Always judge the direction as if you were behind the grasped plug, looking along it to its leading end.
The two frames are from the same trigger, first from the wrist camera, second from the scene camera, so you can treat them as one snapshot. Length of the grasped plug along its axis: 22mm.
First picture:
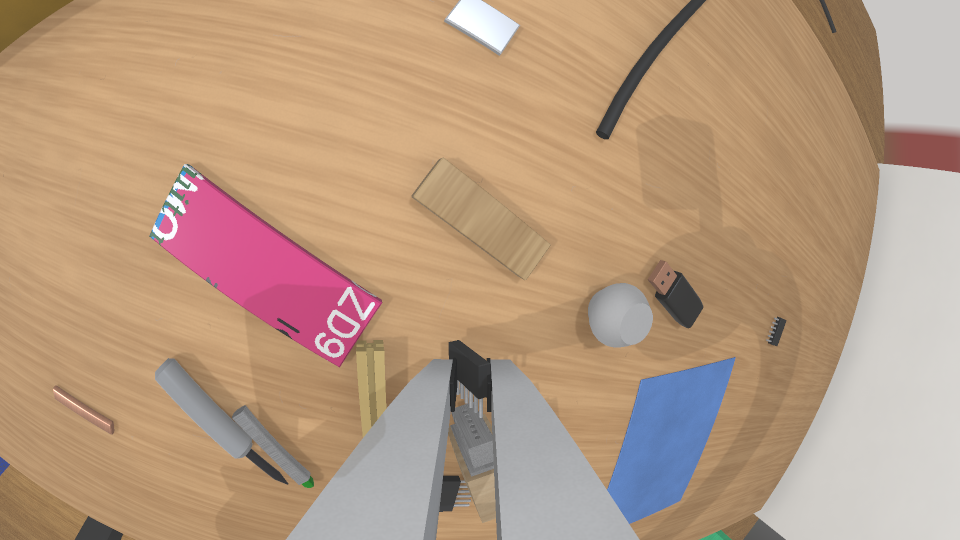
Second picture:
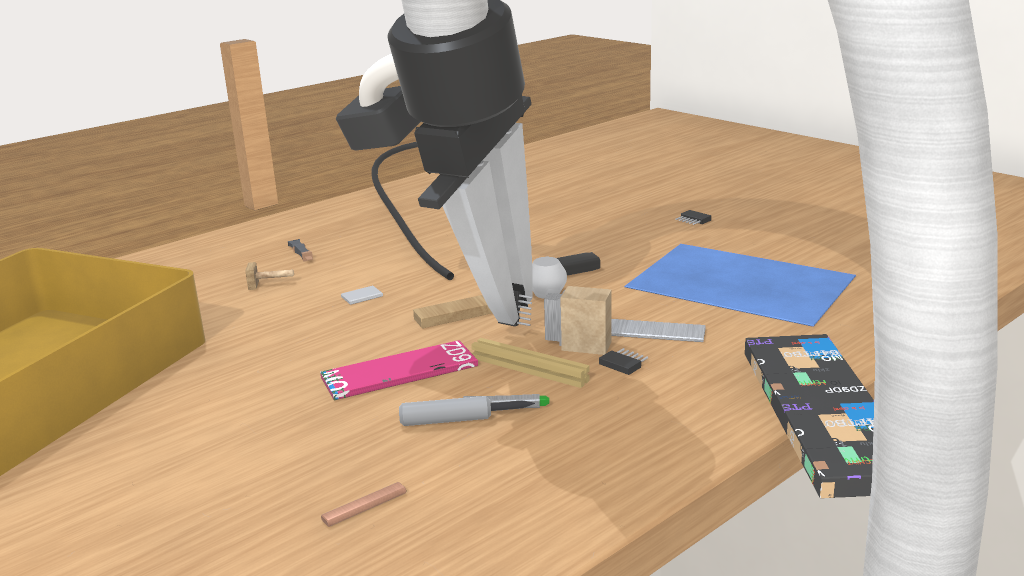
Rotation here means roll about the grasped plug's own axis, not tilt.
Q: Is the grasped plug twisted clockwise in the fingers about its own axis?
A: No

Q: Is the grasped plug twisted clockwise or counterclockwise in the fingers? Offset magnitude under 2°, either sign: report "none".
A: Counterclockwise
